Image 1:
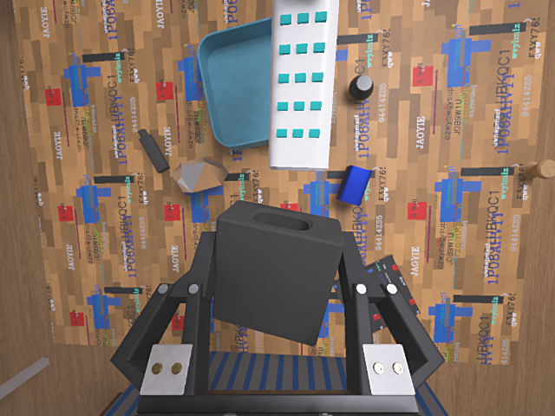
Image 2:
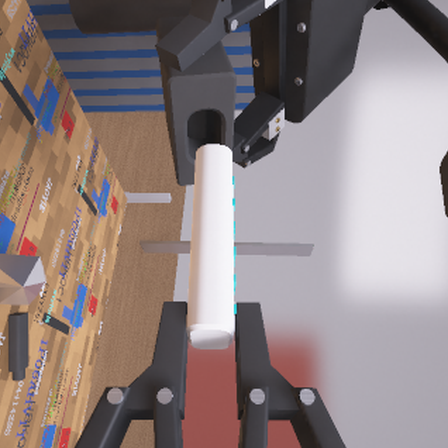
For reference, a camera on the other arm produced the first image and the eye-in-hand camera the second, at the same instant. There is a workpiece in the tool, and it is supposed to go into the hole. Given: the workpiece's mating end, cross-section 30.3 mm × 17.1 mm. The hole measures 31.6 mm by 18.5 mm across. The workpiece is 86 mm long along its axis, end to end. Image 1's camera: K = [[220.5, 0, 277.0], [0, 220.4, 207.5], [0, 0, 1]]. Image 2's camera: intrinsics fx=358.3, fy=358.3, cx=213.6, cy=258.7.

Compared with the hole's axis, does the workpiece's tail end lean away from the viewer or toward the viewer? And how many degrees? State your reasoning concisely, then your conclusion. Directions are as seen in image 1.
If it were straight, the workpiece would be seen about 80° from end-on
It's seen about 91° from end-on
Its tail end leans 91 - 80 = 11° away from the viewer, so its tip points toward the viewer
Answer: 11° away
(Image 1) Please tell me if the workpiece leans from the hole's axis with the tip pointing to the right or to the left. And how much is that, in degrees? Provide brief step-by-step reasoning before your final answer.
Tip at (297, 170)
50 mm back along its center line: (302, 65)
If it were straight, that would be at (317, 57)
The difference has a component of 13.2 px to the left
At about 2.18 px/mm, that's 13.2 / 2.18 = 6.1 mm
Its tail end leans asin(6.1 / 50) = 7° that way, so its tip points to the right
Answer: 7° right
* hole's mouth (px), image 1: (281, 218)
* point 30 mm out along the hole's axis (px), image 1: (289, 165)
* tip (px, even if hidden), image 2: (214, 165)
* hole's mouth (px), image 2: (205, 139)
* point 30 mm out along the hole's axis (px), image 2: (215, 175)
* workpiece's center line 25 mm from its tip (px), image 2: (213, 207)
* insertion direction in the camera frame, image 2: [-0.18, -0.79, 0.58]
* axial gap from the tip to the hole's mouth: 27.9 mm
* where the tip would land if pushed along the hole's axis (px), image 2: (204, 132)
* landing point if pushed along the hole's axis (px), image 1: (289, 219)
